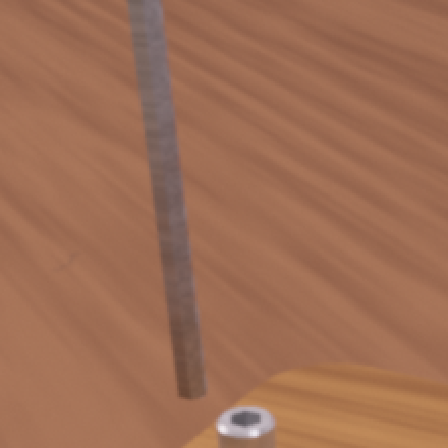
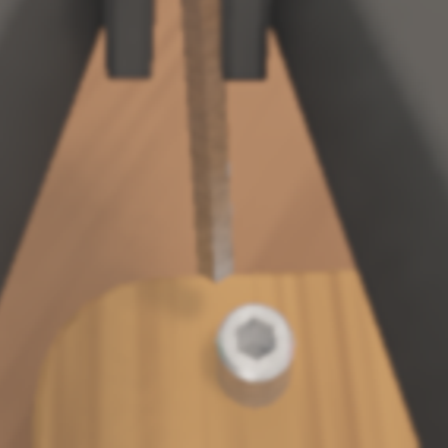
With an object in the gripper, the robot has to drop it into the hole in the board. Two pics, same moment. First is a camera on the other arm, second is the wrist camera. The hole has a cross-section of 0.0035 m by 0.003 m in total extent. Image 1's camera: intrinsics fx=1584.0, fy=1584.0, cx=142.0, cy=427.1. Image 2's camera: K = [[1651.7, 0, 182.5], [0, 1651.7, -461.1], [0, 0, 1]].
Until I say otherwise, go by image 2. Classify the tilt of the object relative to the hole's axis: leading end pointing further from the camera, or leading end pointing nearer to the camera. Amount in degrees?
1° nearer

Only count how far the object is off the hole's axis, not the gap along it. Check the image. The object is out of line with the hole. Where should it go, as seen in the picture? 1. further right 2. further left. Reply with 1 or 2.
1

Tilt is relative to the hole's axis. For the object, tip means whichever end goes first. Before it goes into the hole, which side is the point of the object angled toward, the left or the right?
It's angled toward the right.

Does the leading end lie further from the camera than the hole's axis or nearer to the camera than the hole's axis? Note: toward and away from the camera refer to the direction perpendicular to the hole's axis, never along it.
further
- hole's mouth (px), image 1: (245, 418)
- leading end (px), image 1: (193, 393)
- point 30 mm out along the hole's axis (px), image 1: (229, 130)
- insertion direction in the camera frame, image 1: [0.08, 0.87, 0.48]
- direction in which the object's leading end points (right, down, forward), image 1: [0.12, 0.86, 0.50]
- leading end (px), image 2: (215, 265)
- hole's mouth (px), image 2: (255, 338)
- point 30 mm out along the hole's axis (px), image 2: (270, 110)
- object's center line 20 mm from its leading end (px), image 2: (207, 109)
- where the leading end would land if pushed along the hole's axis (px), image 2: (214, 287)
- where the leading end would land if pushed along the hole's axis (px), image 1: (195, 422)
